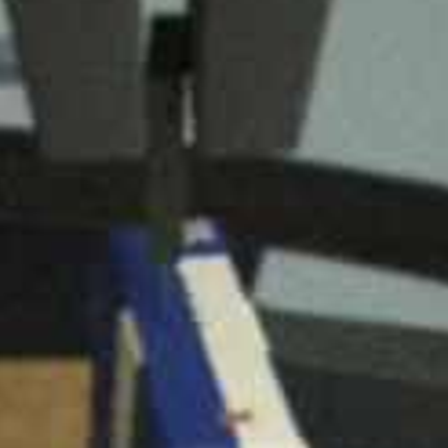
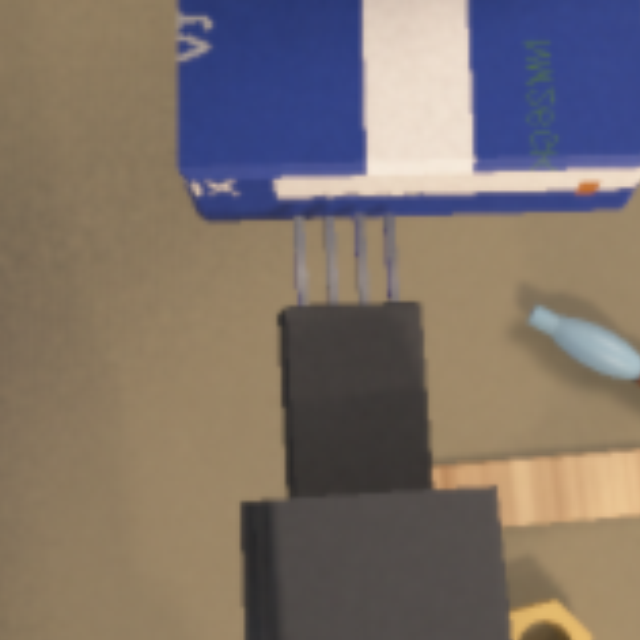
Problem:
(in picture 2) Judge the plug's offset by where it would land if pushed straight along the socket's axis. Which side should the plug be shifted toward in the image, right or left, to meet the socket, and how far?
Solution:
Right, 1.9 mm

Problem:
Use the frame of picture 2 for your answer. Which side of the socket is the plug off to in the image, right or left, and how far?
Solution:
Left, 1.9 mm

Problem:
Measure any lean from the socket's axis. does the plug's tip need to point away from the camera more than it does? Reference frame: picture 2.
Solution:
yes

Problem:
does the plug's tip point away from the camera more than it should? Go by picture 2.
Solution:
no

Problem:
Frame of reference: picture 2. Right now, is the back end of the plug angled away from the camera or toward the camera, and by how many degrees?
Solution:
Away from the camera, 4 degrees

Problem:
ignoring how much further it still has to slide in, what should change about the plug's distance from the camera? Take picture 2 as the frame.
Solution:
make it closer

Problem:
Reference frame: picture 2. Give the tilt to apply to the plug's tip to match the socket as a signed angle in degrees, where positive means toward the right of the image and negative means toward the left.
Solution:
+2°

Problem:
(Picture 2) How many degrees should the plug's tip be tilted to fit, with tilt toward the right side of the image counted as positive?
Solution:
2°

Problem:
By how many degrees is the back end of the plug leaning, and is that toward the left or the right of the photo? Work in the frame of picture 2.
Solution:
2°, toward the right.
